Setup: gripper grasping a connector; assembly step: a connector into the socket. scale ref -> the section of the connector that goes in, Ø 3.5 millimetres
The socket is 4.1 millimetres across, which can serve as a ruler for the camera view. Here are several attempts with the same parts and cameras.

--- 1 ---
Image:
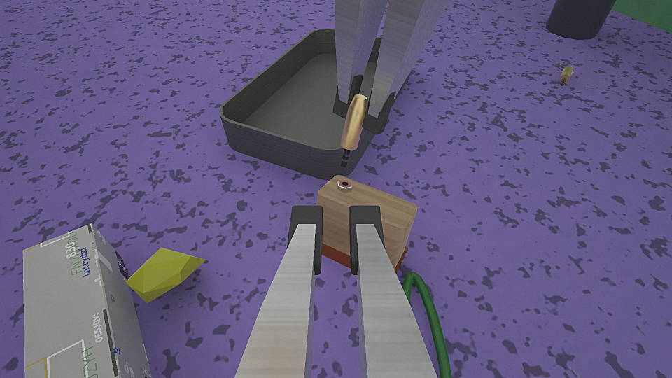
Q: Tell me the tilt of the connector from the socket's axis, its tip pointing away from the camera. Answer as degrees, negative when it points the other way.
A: +2

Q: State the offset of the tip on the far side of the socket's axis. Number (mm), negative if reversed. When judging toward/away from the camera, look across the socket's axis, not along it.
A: -5

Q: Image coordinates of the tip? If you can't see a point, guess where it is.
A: (343, 166)

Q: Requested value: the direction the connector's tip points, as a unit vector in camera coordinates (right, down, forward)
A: [-0.19, 0.79, 0.59]

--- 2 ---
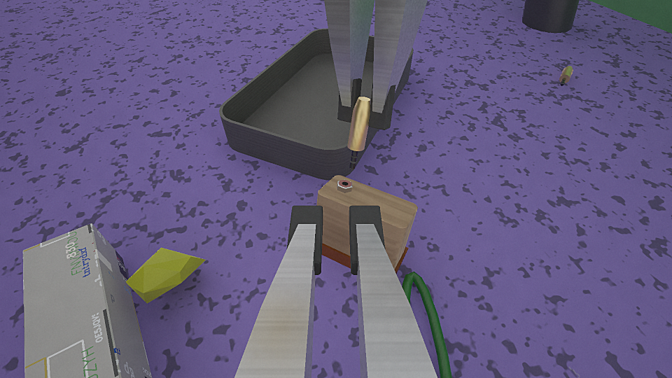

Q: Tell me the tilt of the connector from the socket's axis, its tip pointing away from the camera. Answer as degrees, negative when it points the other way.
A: 0

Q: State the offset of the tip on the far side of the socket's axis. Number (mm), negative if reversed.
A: 0

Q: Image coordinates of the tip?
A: (352, 168)

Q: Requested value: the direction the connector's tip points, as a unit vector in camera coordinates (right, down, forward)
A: [-0.12, 0.82, 0.55]
